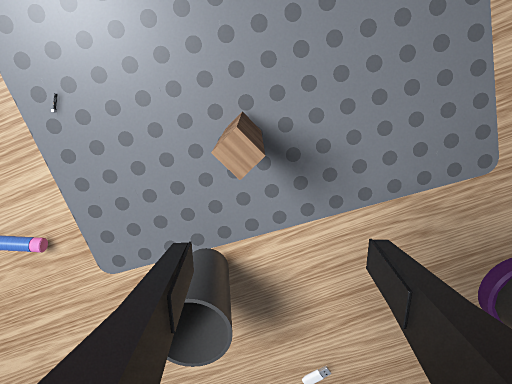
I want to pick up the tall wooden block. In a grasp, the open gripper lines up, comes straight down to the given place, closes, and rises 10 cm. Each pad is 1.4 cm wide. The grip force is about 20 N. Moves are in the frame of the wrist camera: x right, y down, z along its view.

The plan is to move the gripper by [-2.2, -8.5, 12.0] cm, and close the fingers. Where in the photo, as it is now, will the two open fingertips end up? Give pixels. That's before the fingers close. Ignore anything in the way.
[193, 116] and [285, 114]

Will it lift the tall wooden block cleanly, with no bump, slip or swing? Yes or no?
No
